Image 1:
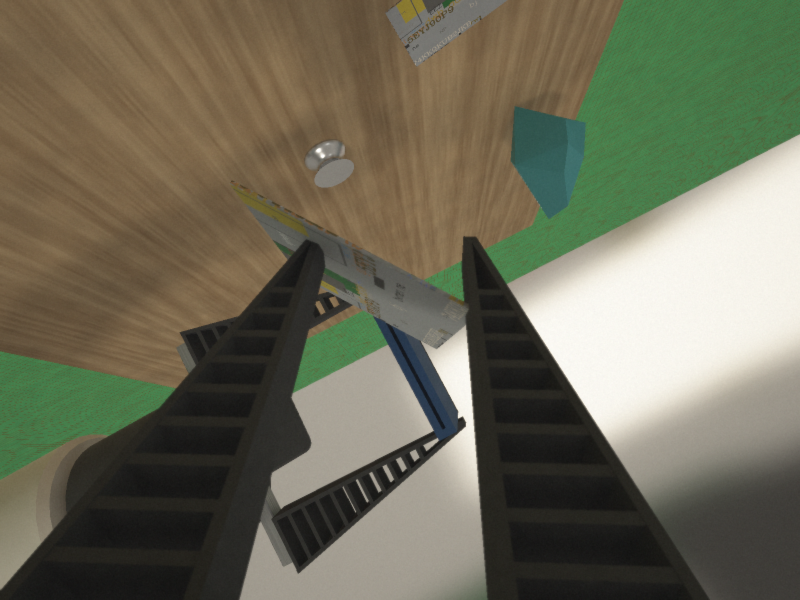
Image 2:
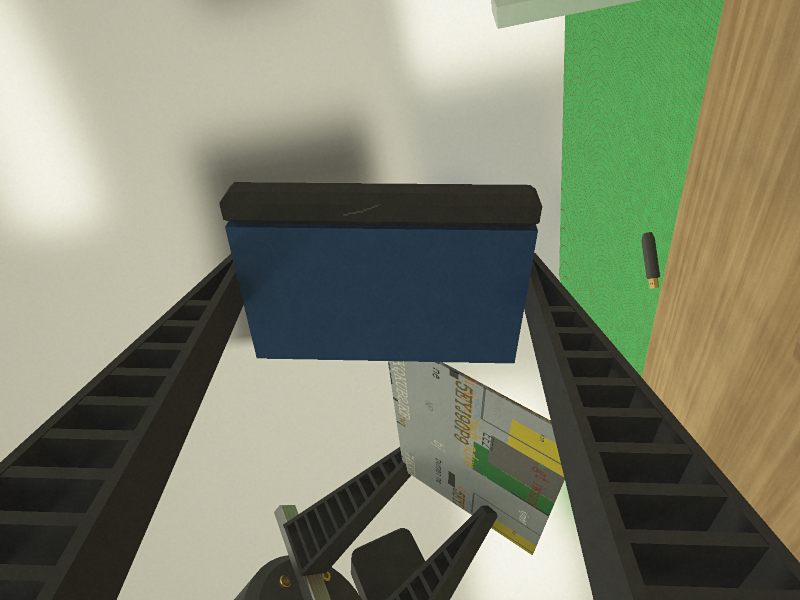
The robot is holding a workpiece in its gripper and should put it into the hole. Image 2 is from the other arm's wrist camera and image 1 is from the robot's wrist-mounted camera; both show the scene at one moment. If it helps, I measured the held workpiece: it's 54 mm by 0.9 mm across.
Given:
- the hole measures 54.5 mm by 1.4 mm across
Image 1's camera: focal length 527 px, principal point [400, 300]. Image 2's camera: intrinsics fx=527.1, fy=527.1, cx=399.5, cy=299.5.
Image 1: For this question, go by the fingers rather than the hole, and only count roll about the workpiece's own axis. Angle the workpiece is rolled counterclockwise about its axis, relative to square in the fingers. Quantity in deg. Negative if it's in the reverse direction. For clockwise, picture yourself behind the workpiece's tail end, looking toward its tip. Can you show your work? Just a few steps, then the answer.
Across its tip, its midline runs from [305, 278] to [433, 346]
Square in the fingers, that would run from [295, 310] to [441, 313]
So it's rolled about 27° clockwise
Answer: -27
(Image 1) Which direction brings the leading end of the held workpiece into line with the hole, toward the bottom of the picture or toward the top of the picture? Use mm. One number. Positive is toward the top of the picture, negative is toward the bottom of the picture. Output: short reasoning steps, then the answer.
Tip at [368, 312], hole at [407, 360]
Gap along the axis ≈ 6.3 mm
Pushed straight in, it lands at [372, 312]
Its miss has a component of 48.1 px toward the top of the picture
Scale that way ≈ 2.78 px/mm
Offset = 48.1 / 2.78 = 17.3 mm
Answer: -17.3
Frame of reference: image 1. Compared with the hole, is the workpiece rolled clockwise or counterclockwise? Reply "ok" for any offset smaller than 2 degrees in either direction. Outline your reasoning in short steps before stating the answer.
Across its tip, its midline runs from [305, 278] to [433, 346]
Matched to the hole, that would run from [335, 249] to [403, 377]
So it's rolled about 34° counterclockwise
Answer: Counterclockwise
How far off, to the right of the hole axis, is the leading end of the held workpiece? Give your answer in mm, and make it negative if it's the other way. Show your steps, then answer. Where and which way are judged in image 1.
Tip at [368, 312], hole at [407, 360]
Gap along the axis ≈ 6.3 mm
Pushed straight in, it lands at [372, 312]
Its miss has a component of 35.8 px left
Scale that way ≈ 2.75 px/mm
Offset = 35.8 / 2.75 = 13.0 mm
Answer: -13.0
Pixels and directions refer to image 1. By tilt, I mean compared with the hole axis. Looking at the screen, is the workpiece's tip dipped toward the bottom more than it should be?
Yes
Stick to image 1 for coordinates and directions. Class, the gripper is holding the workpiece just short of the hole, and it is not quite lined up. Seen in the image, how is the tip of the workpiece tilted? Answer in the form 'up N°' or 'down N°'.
down 8°
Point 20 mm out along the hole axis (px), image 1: [401, 365]
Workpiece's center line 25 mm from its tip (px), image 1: [366, 300]
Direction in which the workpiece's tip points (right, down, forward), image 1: [-0.02, 0.17, 0.99]
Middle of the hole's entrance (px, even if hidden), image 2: [385, 350]
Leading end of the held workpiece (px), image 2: [474, 380]
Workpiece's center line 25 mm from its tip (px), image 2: [470, 429]
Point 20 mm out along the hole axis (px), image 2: [387, 406]
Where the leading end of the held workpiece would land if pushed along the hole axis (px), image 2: [476, 361]
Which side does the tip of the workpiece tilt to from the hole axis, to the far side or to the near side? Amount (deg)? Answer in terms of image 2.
Near side, 11 degrees
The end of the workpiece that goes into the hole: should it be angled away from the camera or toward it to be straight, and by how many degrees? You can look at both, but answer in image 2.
Away from the camera, 11°
